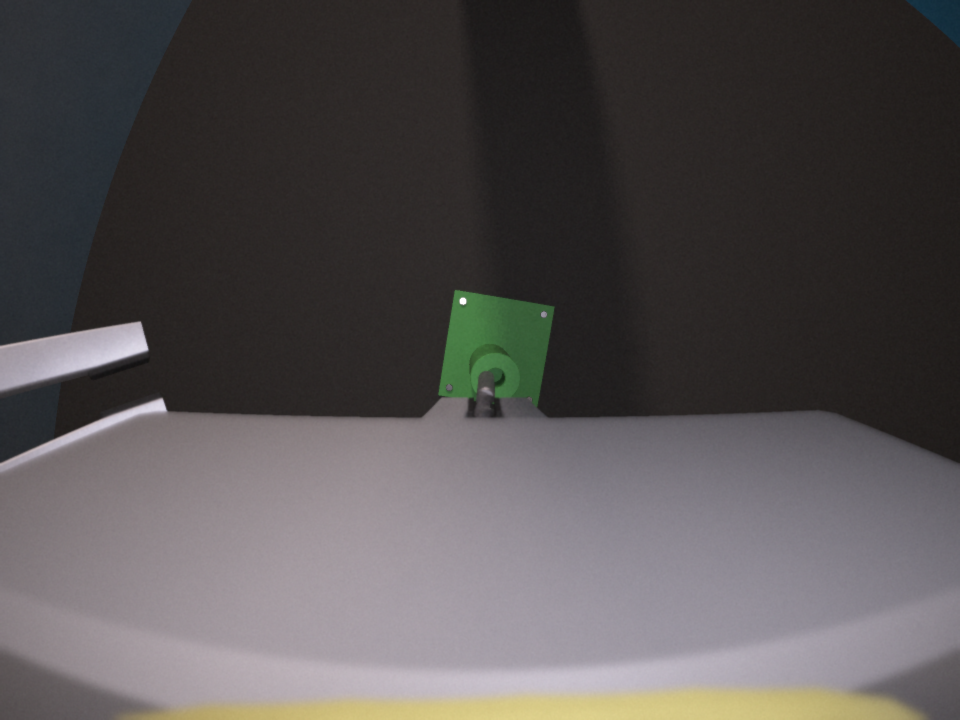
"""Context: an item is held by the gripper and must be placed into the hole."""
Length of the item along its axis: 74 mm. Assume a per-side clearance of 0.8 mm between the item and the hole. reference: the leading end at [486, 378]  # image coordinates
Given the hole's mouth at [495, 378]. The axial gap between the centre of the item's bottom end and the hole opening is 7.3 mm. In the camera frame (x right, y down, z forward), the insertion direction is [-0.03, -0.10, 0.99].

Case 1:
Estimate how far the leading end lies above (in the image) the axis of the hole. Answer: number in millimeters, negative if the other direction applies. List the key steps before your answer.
Leading end at [486, 378], hole at [495, 378]
Gap along the axis ≈ 7.3 mm
Pushed straight in, it lands at [485, 376]
Its miss has a component of 2.1 px up in the image
Scale that way ≈ 2.19 px/mm
Offset = 2.1 / 2.19 = 1.0 mm
Answer: +1.0
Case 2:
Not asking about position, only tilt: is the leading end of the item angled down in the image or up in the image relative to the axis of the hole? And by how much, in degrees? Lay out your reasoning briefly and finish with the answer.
Leading end at [486, 378]
50 mm back along its center line: [485, 408]
If it were straight, that would be at [492, 397]
The difference has a component of 11.1 px down in the image
At about 2.83 px/mm, that's 11.1 / 2.83 = 3.9 mm
Its rear end leans asin(3.9 / 50) = 4° that way, so its leading end points up in the image
Answer: 4 degrees up
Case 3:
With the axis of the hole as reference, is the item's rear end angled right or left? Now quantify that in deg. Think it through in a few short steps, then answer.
Leading end at [486, 378]
50 mm back along its center line: [485, 408]
If it were straight, that would be at [492, 397]
The difference has a component of 6.9 px left
At about 2.88 px/mm, that's 6.9 / 2.88 = 2.4 mm
Its rear end leans asin(2.4 / 50) = 3° that way, so its leading end points right
Answer: 3 degrees left
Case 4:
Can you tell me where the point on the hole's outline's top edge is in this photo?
[495, 368]
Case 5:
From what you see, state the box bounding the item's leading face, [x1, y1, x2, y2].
[480, 372, 492, 384]
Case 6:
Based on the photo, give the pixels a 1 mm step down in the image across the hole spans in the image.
2.2
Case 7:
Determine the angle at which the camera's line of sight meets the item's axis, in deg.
12
